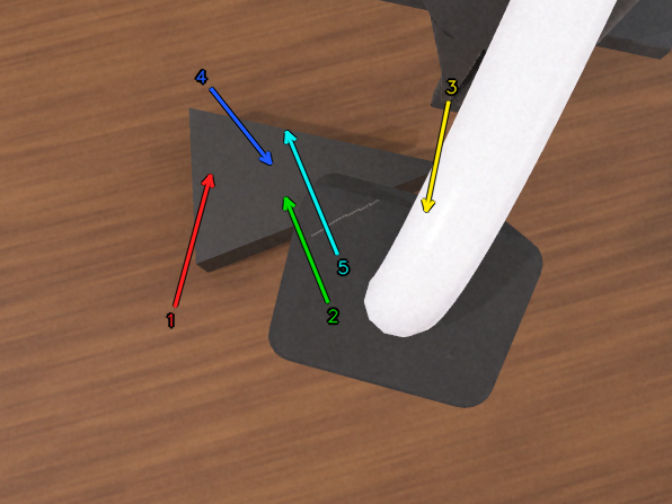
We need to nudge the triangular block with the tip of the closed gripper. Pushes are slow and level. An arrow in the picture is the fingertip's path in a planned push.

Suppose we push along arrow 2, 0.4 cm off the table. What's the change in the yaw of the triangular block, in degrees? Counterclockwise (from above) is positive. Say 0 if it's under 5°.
0
